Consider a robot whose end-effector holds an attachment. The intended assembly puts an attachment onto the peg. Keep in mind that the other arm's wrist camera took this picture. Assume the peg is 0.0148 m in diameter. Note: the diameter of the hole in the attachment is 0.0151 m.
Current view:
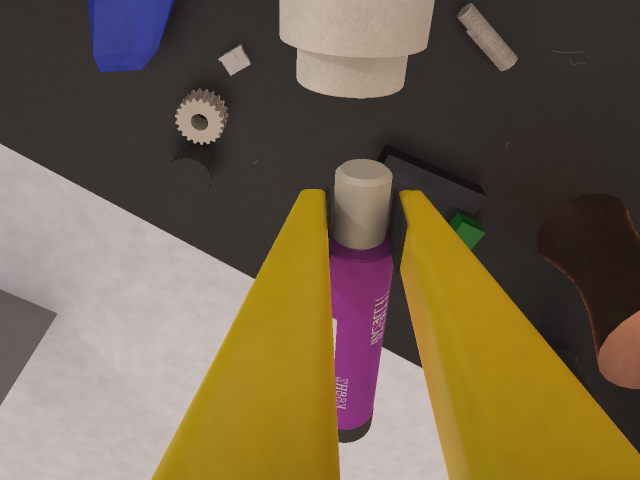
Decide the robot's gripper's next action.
Shift the attachment 5.0 mm right. Then slide it straight on.
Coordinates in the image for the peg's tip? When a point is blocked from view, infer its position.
x=364, y=168
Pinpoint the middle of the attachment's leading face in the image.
x=350, y=81
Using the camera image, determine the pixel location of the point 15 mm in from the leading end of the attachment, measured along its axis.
x=355, y=9
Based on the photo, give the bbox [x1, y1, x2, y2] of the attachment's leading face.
[296, 66, 403, 98]
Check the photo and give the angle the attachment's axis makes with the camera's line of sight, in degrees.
74°
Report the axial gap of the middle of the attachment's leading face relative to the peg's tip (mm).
21.9 mm
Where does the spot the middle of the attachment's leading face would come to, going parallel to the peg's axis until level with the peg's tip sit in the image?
x=344, y=167
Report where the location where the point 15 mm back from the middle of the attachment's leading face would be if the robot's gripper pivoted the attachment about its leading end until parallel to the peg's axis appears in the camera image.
x=354, y=9
